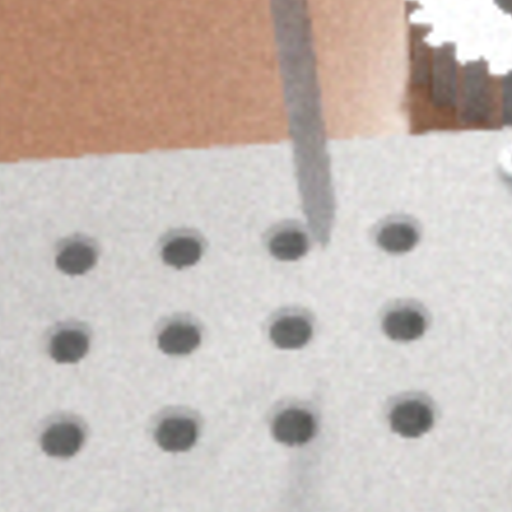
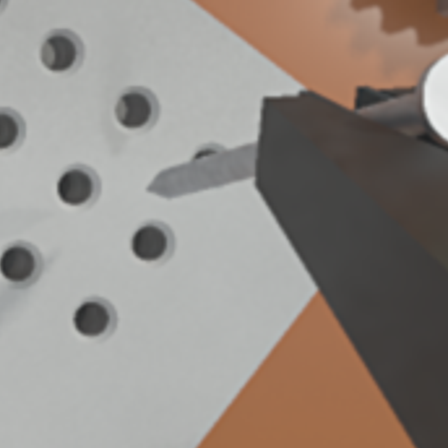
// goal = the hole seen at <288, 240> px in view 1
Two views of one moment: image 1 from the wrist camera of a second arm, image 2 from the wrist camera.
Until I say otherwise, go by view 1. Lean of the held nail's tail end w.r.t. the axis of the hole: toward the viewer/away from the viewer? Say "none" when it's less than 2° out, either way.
away
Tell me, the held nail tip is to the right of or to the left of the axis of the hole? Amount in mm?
right, 3 mm
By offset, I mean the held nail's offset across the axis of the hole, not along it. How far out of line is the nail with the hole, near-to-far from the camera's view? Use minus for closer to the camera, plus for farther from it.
-8 mm
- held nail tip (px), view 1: (325, 248)
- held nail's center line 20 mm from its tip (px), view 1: (297, 62)
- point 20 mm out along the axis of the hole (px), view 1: (269, 92)
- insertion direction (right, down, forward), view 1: [0.00, 0.62, 0.78]
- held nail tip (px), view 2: (147, 189)
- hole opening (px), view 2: (135, 110)
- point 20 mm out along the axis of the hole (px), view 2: (216, 108)
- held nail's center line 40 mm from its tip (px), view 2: (390, 121)
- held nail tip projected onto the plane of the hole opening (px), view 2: (121, 186)
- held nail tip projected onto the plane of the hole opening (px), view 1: (330, 299)
